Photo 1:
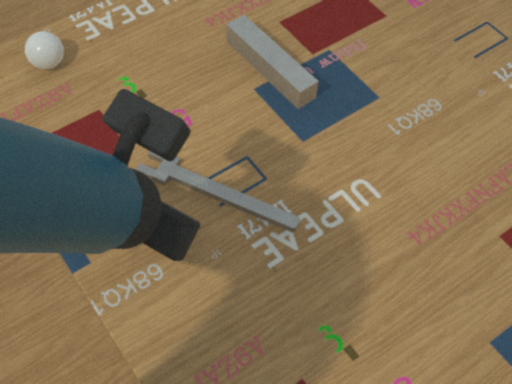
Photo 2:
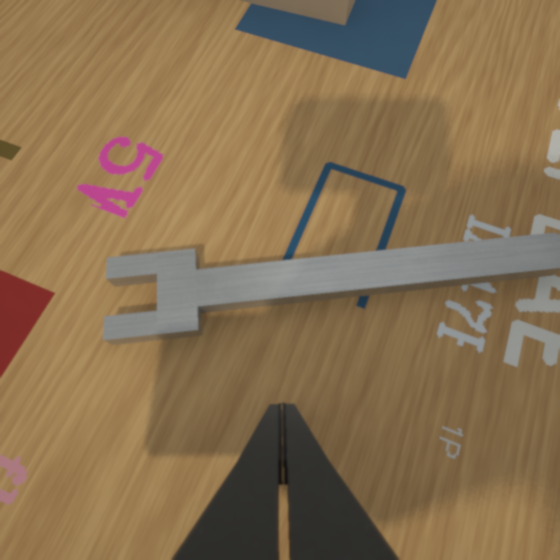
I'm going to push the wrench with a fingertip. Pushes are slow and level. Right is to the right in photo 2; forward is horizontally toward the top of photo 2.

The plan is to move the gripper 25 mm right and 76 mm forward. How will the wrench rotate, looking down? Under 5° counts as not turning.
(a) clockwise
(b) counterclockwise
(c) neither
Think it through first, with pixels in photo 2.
The push goes from [282, 412] to [341, 220].
In photo 2, it goes mostly up.
The center of mass is at [318, 278].
The push's line passes through the center of mass.
Pushing up, through the center of mass, slides it with almost no turn.
Answer: c

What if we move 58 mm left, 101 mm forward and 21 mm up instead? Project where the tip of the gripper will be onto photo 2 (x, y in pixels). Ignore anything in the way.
[133, 138]

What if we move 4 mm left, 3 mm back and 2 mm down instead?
[269, 421]
